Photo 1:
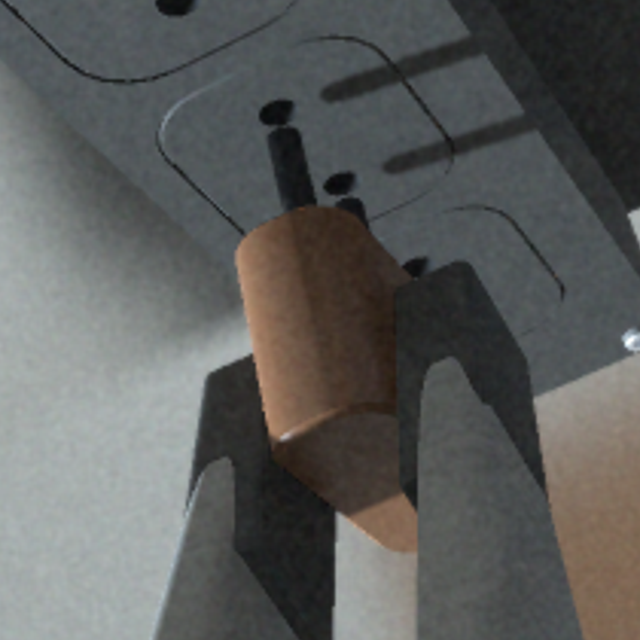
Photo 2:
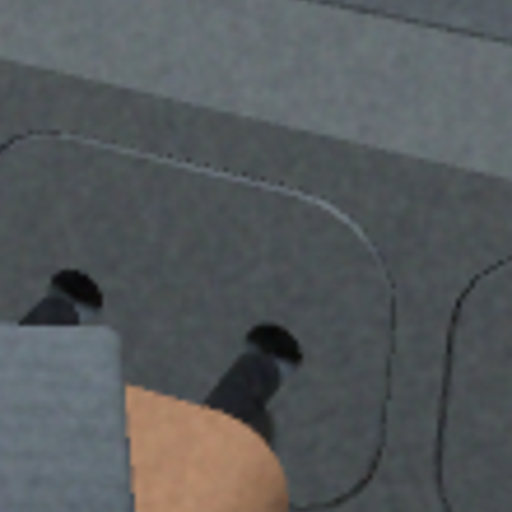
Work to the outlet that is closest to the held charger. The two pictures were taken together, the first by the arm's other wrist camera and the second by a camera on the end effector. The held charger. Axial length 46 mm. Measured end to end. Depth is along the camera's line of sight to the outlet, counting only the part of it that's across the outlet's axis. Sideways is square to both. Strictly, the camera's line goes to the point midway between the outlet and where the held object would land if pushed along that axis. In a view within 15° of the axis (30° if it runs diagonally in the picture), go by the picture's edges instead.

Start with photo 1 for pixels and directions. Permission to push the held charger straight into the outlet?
Yes. It's lined up and straight, so guide it straight in.
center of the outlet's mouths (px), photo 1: [311, 149]
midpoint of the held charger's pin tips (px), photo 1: [316, 170]
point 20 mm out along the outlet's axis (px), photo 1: [341, 273]
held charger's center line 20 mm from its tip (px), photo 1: [346, 297]
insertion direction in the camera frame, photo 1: [-0.21, -0.70, 0.69]
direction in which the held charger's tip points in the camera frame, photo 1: [-0.21, -0.70, 0.69]
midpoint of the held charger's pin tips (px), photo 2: [158, 342]
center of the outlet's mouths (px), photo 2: [172, 322]
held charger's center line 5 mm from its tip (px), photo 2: [135, 369]
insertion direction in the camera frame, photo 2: [0.45, -0.32, 0.84]
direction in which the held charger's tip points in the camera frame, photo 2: [0.45, -0.32, 0.84]
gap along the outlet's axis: 3.7 mm
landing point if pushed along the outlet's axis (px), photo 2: [175, 323]
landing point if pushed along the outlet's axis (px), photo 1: [310, 148]
